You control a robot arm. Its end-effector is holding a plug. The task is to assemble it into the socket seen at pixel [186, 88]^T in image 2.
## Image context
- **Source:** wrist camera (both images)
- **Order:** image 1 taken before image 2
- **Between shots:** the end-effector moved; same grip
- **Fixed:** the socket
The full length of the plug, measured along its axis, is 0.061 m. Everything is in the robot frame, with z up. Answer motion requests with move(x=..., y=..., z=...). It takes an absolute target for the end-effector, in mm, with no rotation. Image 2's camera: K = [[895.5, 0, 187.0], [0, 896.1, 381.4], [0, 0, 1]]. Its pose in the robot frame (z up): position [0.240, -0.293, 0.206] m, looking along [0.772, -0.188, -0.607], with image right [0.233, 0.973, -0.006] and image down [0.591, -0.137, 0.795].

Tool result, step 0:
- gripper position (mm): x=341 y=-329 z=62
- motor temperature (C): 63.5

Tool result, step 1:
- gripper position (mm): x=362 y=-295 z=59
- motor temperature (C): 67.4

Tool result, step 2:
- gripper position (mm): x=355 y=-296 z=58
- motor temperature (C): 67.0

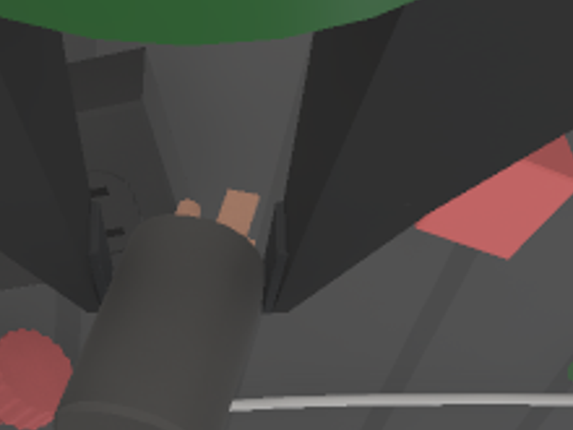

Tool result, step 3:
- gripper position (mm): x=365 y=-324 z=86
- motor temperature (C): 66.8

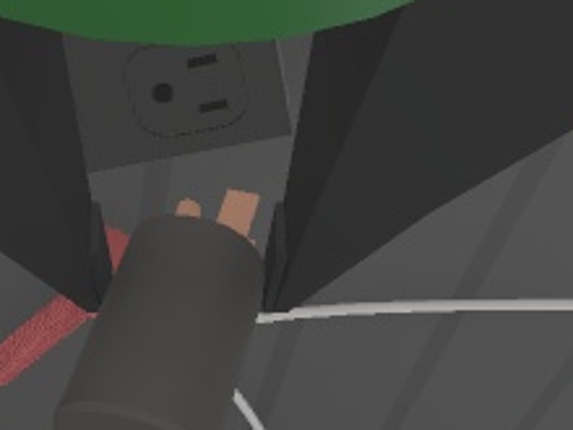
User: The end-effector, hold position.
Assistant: move(x=365, y=-324, z=86)
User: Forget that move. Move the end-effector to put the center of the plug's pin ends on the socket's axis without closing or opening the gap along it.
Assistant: move(x=366, y=-331, z=86)
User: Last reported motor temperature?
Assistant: 66.8 C
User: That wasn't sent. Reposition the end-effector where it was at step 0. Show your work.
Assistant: Now at x=365 y=-324 z=86
Move by x=-24 y=-5 z=-24
x: 365 - 24 = 341
y: -324 - 5 = -329
z: 86 - 24 = 62
Final answer: move(x=341, y=-329, z=62)
